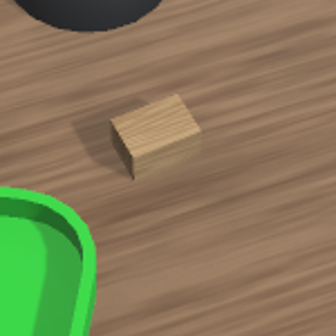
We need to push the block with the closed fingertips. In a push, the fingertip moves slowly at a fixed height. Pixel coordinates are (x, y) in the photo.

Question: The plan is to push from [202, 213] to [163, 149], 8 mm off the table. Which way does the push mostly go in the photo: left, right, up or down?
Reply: up

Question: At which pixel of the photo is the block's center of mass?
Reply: [155, 137]

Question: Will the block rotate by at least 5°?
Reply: No.
